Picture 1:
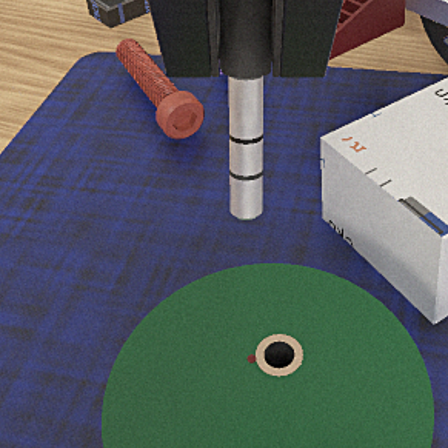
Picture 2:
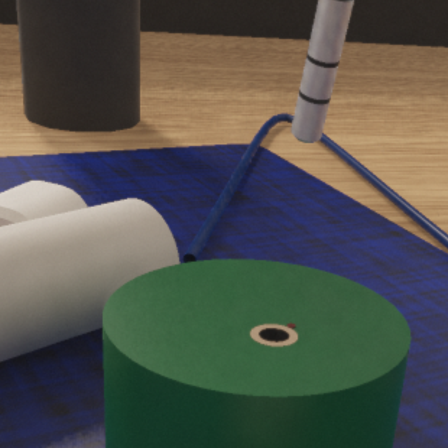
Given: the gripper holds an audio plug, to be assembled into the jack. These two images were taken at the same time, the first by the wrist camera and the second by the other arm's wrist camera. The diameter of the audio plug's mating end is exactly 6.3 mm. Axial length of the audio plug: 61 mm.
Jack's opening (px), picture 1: (279, 354)
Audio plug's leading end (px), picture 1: (246, 214)
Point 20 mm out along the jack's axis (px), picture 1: (274, 296)
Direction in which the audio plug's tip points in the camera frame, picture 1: [0.00, 0.95, 0.32]
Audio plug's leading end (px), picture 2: (305, 137)
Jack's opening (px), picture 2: (274, 335)
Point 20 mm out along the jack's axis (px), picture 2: (281, 252)
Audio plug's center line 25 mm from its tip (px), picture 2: (332, 16)
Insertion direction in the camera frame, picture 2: [-0.11, 0.86, 0.50]
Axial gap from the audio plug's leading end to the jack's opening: 44.2 mm
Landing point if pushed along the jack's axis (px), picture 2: (287, 330)
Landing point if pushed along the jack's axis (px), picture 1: (260, 355)
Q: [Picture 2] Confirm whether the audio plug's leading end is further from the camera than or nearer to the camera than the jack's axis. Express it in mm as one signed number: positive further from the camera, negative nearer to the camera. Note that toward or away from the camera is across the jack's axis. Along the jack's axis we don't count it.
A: 3.0
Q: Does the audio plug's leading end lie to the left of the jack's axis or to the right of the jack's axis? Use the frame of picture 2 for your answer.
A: Right
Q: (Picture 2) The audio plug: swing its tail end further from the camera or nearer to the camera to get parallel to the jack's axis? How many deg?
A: Further, 12°
